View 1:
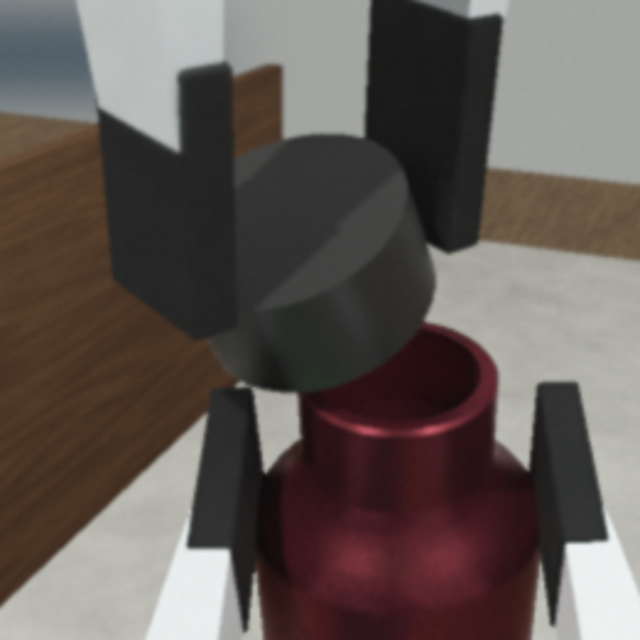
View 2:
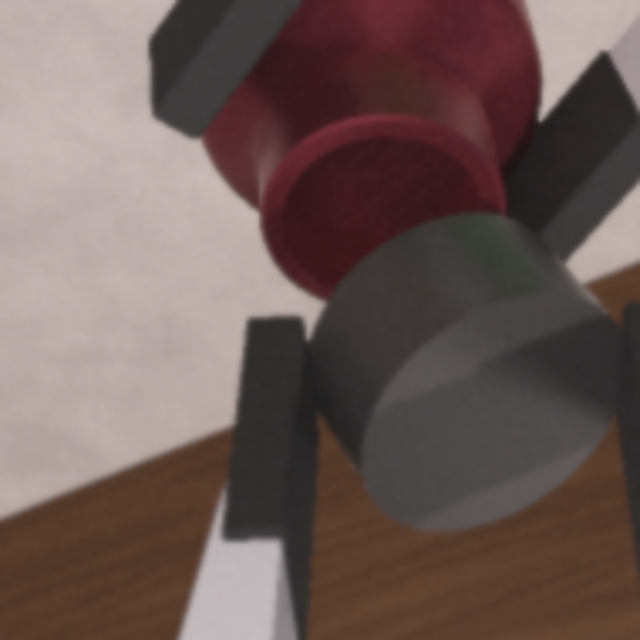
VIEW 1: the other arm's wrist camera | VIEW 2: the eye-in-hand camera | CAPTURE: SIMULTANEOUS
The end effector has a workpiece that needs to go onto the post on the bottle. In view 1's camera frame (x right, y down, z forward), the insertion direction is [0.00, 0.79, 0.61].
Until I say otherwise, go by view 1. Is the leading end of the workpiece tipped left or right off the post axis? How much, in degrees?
Right, 16 degrees

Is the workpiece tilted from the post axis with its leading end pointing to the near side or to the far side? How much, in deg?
Far side, 13 degrees

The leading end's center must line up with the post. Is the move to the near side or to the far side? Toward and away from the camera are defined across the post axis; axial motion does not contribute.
Near side

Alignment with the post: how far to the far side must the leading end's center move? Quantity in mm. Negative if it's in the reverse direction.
-4.8
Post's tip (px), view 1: [397, 371]
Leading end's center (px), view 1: [321, 302]
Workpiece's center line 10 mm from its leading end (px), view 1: [296, 247]
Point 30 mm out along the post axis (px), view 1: [397, 157]
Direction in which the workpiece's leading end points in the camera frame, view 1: [0.26, 0.60, 0.76]
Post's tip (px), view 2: [383, 221]
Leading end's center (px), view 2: [435, 332]
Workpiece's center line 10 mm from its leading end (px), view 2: [477, 387]
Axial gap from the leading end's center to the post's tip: 7.8 mm
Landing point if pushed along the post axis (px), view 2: [429, 287]
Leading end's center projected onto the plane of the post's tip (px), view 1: [324, 352]
